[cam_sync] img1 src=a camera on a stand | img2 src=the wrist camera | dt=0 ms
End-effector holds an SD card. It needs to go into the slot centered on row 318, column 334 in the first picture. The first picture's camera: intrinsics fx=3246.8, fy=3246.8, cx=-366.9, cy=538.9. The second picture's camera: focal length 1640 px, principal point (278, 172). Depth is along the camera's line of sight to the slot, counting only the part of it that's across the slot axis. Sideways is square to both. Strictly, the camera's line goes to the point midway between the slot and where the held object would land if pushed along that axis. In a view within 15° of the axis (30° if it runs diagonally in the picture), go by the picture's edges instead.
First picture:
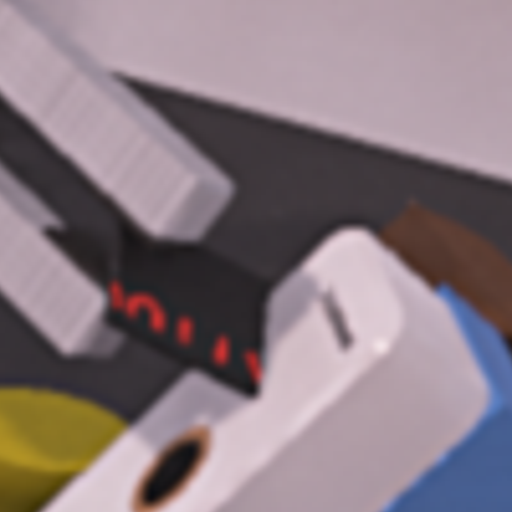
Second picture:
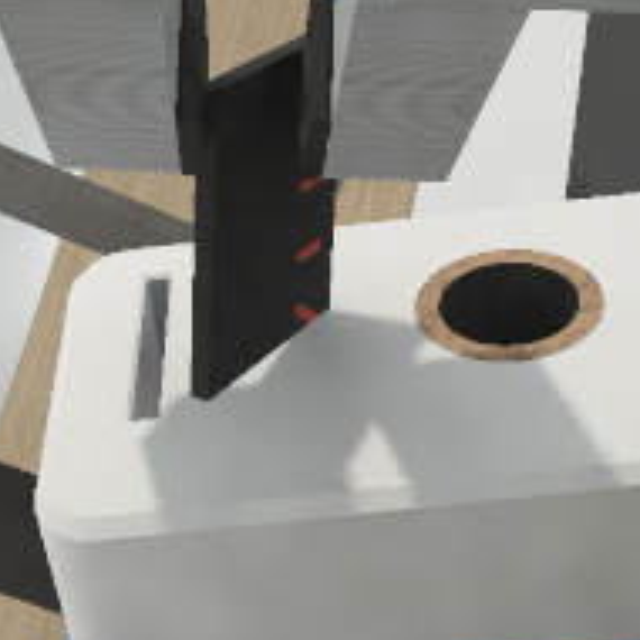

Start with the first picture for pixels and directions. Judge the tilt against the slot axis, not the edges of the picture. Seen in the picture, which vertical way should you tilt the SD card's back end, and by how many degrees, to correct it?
Up, 11°

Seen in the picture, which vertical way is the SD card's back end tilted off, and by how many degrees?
Down, 11°

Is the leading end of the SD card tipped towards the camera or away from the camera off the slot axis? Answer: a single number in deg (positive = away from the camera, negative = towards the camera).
7

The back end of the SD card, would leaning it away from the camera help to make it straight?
Yes

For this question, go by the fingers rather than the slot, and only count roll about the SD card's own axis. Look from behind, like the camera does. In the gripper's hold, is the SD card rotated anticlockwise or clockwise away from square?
It's rotated clockwise by 31 degrees.

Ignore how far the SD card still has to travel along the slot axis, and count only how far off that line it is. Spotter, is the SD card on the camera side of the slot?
No

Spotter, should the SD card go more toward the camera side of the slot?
Yes

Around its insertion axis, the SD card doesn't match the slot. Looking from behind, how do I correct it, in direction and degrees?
Counter-clockwise by 31°

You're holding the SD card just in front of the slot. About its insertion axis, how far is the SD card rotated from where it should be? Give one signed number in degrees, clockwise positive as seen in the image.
+31°
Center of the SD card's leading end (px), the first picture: (262, 341)
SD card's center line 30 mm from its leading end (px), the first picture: (122, 267)
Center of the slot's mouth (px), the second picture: (151, 342)
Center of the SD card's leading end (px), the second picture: (263, 351)
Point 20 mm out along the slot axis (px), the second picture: (118, 185)
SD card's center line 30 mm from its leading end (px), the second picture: (274, 73)
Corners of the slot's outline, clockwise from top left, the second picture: (145, 277), (169, 274), (158, 415), (130, 418)
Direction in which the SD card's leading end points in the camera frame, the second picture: [-0.04, 0.92, 0.38]
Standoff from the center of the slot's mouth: 2.8 mm
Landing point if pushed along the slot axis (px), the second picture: (267, 372)
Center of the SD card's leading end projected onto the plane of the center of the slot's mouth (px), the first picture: (274, 351)

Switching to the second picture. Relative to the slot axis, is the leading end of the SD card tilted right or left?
Left

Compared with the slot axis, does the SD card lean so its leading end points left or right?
Left

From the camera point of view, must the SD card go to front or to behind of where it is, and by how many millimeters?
To behind, 9.0 mm
